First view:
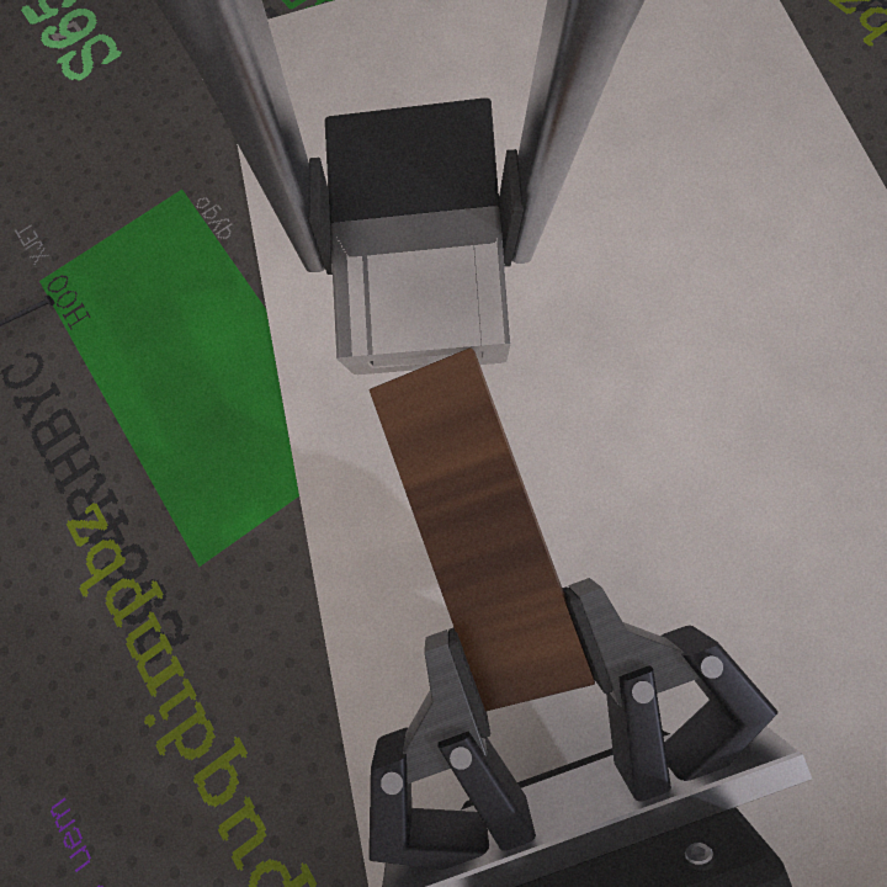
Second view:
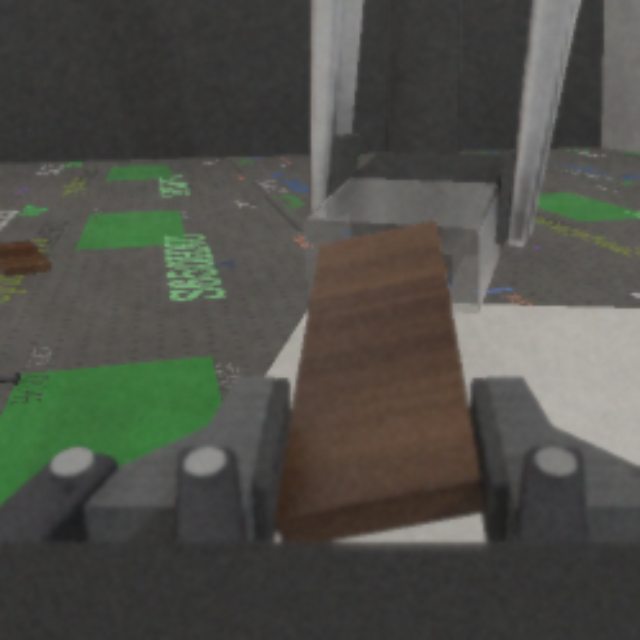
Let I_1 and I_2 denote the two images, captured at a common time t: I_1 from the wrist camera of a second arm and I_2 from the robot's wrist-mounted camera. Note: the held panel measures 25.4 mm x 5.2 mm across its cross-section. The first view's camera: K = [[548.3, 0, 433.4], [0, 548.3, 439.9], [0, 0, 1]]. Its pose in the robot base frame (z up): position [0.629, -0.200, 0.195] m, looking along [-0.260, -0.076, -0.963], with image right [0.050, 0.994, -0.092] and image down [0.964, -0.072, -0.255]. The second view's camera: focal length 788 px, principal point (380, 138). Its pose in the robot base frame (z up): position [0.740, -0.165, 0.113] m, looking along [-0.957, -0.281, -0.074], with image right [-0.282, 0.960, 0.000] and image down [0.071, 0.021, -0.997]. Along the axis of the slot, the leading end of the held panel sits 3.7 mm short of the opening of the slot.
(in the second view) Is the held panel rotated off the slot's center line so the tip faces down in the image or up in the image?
Up
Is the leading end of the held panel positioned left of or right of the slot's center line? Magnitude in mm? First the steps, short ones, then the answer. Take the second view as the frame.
Tip at (380, 243), slot at (389, 265)
Gap along the axis ≈ 3.7 mm
Pushed straight in, it lands at (384, 236)
Its miss has a component of 4.6 px left
Scale that way ≈ 4.43 px/mm
Offset = 4.6 / 4.43 = 1.0 mm
So: 1.0 mm left
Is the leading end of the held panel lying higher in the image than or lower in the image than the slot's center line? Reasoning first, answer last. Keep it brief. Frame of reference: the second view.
Tip at (380, 243), slot at (389, 265)
Gap along the axis ≈ 3.7 mm
Pushed straight in, it lands at (384, 236)
Its miss has a component of 28.4 px up in the image
Scale that way ≈ 4.26 px/mm
Offset = 28.4 / 4.26 = 6.7 mm
So: Higher
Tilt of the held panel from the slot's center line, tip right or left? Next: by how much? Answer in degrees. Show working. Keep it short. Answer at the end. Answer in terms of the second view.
Tip at (380, 243)
50 mm back along its center line: (380, 381)
If it were straight, that would be at (290, 361)
The difference has a component of 86.2 px right
At about 6.23 px/mm, that's 86.2 / 6.23 = 13.8 mm
Its tail end leans asin(13.8 / 50) = 16° that way, so its tip points left
So: 16 degrees left
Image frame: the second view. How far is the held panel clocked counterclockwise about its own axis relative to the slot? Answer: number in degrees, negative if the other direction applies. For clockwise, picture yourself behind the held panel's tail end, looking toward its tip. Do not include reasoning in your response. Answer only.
10
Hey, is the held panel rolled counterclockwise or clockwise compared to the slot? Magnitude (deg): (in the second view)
10 degrees counterclockwise
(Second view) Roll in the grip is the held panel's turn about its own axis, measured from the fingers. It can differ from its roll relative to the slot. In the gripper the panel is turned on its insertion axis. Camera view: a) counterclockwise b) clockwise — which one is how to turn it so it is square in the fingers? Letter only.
b
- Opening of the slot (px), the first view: (426, 360)
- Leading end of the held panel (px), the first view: (421, 369)
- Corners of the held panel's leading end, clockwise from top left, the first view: (368, 389), (470, 347), (474, 350), (375, 390)
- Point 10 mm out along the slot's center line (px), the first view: (428, 401)
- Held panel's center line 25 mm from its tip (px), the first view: (458, 472)
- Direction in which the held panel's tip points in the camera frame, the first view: [-0.34, -0.94, 0.05]
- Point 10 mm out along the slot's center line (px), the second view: (376, 284)
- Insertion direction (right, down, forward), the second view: [0.28, -0.24, 0.93]
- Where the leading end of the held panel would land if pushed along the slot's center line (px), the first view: (420, 354)
